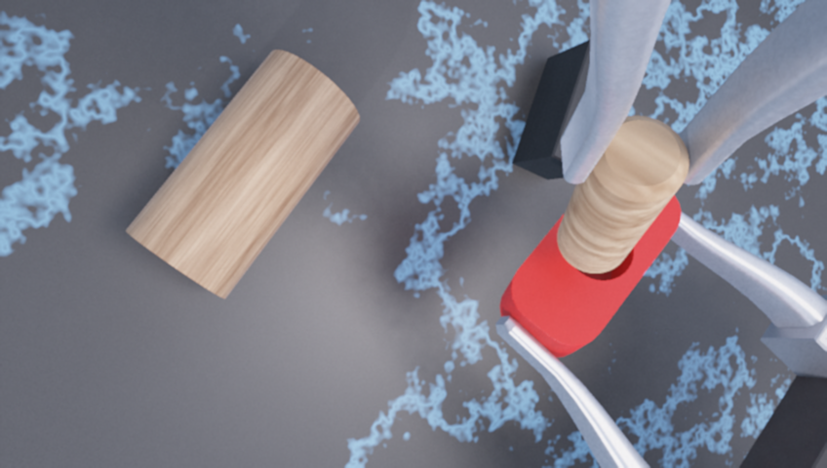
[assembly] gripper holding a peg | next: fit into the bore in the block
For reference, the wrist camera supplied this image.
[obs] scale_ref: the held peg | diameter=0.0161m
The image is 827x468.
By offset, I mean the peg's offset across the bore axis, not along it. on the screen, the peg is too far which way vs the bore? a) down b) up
a

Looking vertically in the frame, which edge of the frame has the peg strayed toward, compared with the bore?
The bottom edge

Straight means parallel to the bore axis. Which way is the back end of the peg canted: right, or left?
It's canted left.

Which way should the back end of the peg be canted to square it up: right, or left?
It should be canted right.

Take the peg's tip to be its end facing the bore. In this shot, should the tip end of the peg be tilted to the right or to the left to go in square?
It should be tilted to the left.

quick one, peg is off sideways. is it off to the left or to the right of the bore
to the left

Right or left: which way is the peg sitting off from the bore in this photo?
left
